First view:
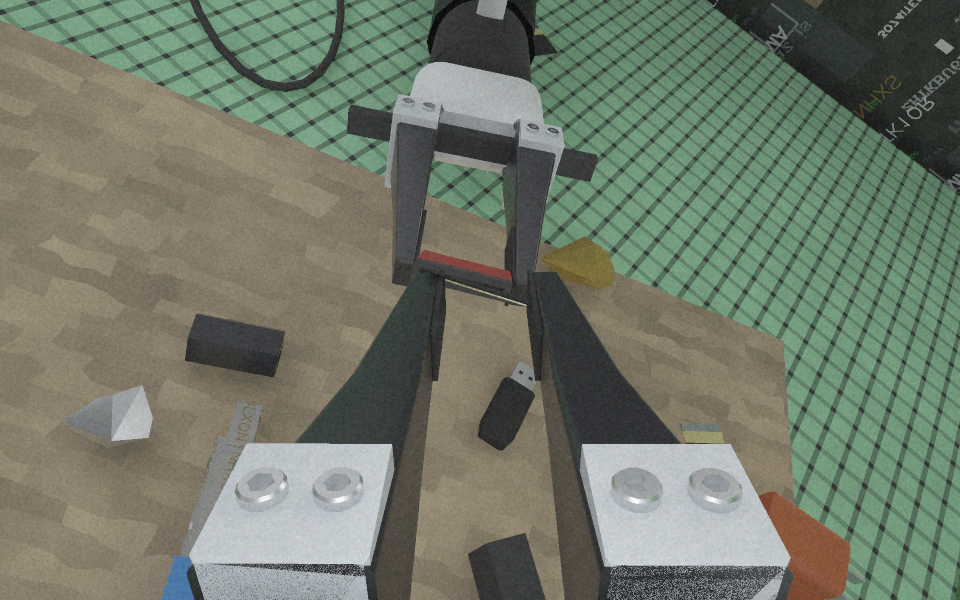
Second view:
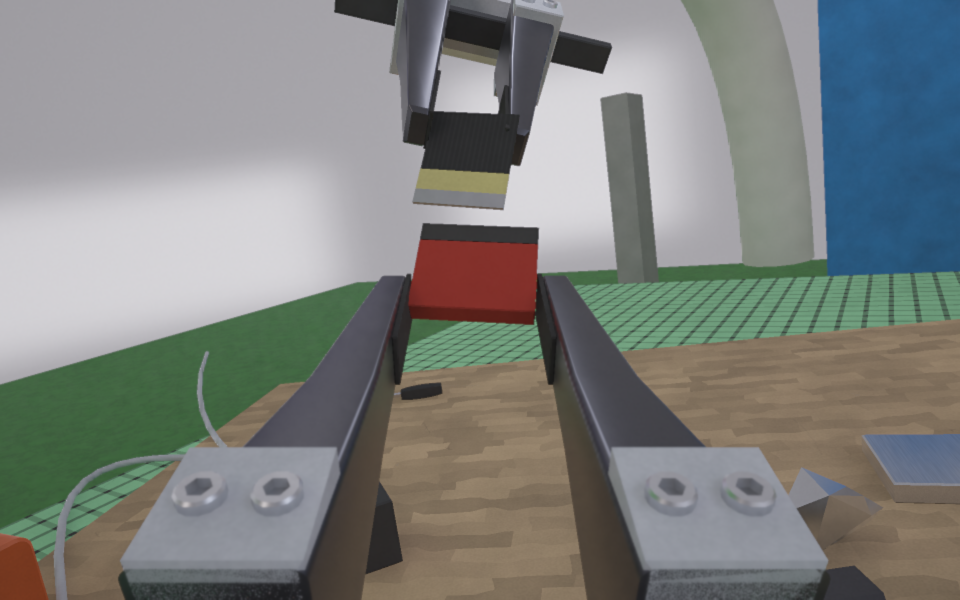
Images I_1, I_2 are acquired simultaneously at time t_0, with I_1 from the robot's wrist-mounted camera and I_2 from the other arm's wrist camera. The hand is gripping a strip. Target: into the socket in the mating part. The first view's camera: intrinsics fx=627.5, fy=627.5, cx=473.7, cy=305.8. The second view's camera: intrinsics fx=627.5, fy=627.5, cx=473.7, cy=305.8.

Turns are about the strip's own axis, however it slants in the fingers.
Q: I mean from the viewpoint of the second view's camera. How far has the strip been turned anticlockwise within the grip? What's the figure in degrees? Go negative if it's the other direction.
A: 18
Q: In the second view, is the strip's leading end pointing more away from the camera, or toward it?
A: toward
